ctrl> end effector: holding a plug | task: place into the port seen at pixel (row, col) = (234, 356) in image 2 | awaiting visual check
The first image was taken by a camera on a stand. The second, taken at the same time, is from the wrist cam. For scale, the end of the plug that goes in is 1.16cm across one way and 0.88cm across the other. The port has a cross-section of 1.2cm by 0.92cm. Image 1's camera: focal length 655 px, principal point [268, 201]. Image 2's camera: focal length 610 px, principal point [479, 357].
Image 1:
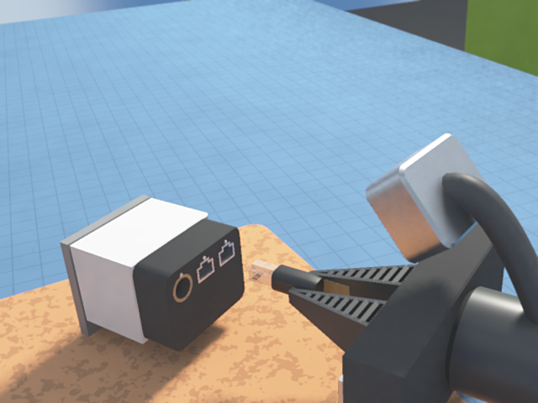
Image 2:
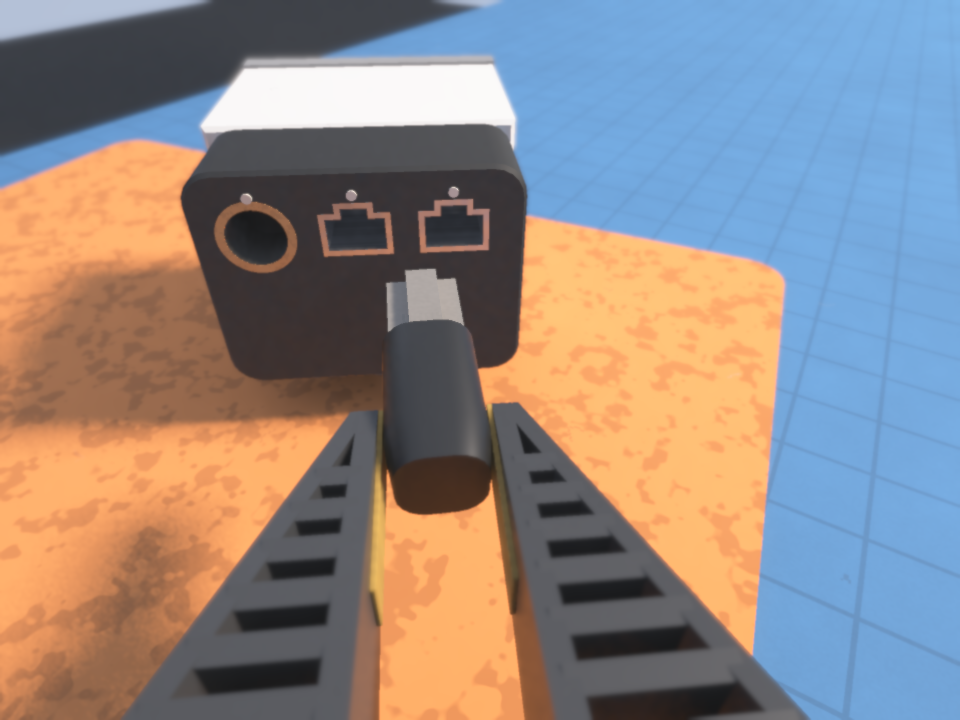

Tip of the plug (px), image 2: [422, 295]
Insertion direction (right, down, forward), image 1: [-0.83, -0.20, 0.52]
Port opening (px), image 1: [205, 270]
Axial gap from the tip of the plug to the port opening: 24.6 mm
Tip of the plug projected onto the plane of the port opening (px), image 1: [219, 259]
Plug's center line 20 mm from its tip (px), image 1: [284, 279]
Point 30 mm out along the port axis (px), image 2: [345, 320]
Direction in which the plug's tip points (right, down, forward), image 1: [-0.85, -0.21, 0.48]
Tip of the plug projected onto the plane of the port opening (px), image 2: [419, 229]
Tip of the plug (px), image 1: [254, 269]
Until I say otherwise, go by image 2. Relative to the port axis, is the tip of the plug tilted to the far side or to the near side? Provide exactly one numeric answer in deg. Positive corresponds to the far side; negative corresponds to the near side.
-1
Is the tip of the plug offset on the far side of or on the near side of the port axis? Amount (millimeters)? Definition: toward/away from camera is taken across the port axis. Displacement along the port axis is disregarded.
Near side, 2.3 mm
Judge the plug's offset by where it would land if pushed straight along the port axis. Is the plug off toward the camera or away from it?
toward
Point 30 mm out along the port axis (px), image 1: [248, 284]
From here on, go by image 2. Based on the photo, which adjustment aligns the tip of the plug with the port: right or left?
Left
